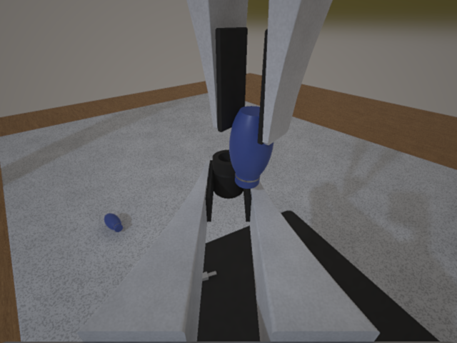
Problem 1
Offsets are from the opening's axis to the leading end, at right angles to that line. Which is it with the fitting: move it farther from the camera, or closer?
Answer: Move it farther from the camera, 25.7 mm.
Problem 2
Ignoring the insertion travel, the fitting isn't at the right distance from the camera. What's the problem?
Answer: It's too close to the camera.
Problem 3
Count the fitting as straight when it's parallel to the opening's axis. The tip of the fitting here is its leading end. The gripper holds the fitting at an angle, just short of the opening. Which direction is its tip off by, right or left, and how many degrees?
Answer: Left, 2.8 degrees
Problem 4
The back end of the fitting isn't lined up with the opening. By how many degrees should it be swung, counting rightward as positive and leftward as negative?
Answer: -2.8°
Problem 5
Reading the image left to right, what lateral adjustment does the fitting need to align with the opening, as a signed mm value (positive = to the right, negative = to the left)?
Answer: -9.9 mm
